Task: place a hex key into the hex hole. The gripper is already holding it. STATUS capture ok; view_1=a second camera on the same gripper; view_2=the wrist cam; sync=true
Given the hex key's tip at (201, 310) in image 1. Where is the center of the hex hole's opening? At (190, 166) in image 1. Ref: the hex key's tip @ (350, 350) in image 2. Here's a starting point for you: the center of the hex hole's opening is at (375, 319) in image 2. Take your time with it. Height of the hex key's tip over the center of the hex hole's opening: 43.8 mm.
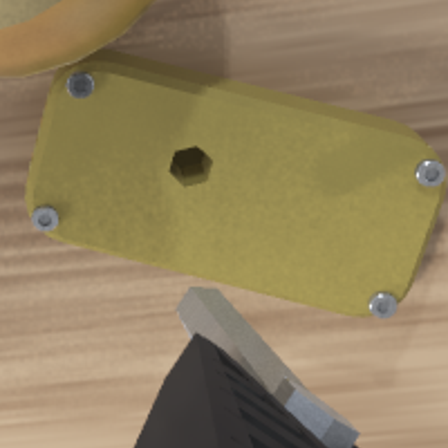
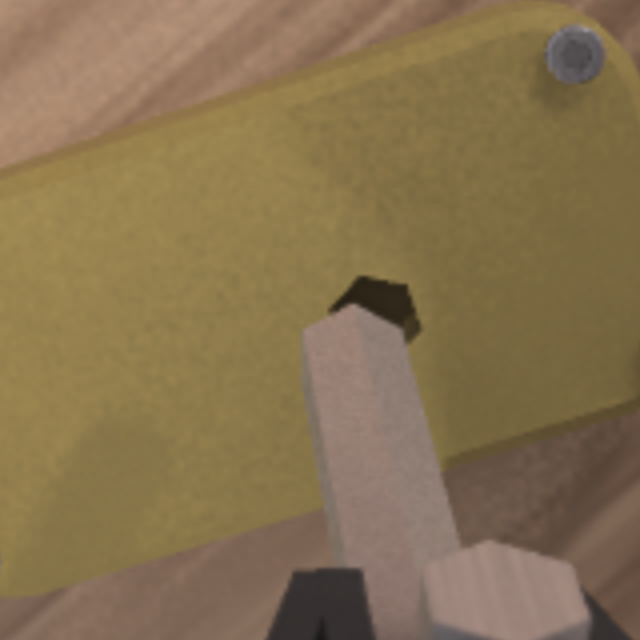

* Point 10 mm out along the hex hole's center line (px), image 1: (195, 185)
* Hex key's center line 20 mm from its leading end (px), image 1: (224, 341)
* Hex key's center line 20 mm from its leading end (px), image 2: (382, 495)
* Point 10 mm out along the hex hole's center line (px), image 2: (376, 344)
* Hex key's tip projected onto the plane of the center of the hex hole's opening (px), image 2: (349, 240)
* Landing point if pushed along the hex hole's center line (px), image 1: (179, 202)
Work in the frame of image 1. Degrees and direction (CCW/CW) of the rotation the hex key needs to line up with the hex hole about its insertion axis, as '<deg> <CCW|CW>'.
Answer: 20 CCW
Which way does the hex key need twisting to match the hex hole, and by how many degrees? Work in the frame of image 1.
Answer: Counterclockwise, 20°
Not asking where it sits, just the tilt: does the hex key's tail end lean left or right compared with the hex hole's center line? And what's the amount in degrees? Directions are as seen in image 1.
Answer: 7° right
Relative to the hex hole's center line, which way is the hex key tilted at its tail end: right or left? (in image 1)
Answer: Right
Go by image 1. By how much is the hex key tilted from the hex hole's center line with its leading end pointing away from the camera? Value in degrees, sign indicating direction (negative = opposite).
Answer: +16
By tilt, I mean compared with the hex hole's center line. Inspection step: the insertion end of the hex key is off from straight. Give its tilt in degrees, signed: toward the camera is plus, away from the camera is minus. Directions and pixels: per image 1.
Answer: -16°
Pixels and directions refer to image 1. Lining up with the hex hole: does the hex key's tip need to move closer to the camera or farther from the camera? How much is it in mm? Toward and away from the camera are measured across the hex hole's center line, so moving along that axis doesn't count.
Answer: 7 mm closer
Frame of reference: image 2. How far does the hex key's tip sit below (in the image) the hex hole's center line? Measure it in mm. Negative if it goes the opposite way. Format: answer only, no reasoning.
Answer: -8
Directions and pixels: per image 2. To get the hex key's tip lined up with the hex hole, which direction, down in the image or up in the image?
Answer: Down
